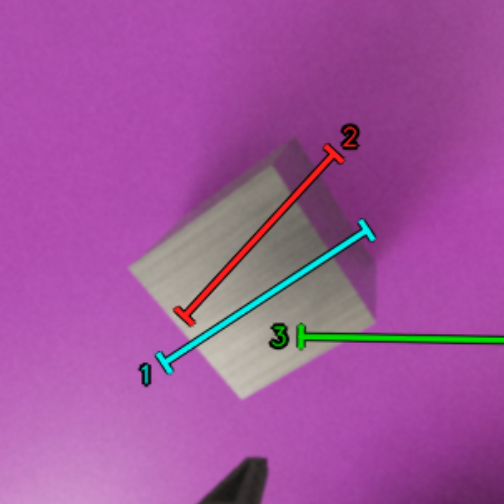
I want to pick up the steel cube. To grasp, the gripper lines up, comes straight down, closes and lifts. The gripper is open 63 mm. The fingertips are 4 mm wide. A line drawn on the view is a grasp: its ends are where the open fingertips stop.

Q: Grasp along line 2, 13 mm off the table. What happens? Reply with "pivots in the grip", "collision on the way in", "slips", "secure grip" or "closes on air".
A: secure grip
